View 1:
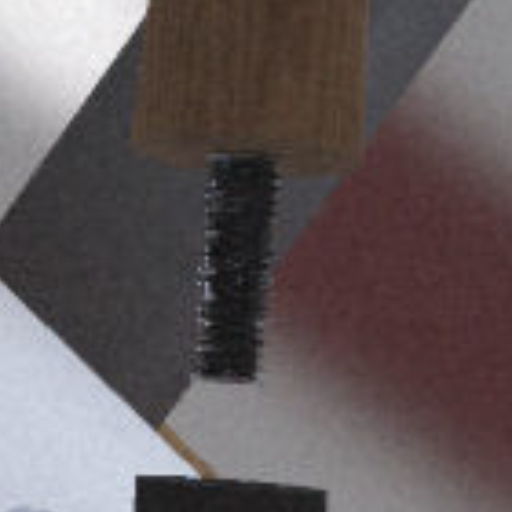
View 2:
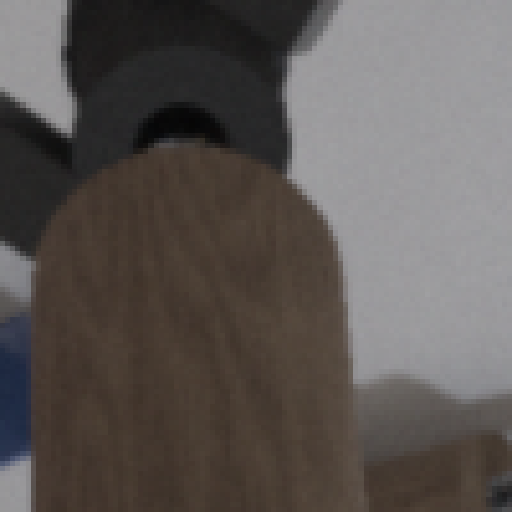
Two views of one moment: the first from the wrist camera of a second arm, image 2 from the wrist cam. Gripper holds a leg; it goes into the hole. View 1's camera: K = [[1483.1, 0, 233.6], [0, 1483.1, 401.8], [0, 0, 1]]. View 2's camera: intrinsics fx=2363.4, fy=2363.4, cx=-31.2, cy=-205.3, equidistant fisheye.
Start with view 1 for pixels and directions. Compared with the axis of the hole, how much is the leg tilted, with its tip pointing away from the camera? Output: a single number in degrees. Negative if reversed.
0
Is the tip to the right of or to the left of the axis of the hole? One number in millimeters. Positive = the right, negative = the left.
-1.2
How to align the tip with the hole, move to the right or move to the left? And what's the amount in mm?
1.2 mm right
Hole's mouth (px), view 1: (232, 483)
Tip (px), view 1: (228, 382)
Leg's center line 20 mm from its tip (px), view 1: (244, 185)
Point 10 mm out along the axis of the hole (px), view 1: (240, 385)
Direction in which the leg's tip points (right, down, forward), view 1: [-0.08, 1.00, -0.01]
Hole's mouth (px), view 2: (181, 150)
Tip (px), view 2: (182, 177)
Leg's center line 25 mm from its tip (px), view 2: (188, 303)
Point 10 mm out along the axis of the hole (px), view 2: (183, 193)
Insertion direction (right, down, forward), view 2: [0.07, -0.22, 0.97]
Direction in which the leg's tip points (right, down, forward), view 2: [0.07, -0.22, 0.97]
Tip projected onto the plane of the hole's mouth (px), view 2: (179, 134)
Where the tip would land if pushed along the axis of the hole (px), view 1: (220, 482)
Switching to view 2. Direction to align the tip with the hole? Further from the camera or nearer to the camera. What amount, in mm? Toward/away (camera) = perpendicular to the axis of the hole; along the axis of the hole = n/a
1.5 mm further
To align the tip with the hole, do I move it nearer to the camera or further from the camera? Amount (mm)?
1.5 mm further
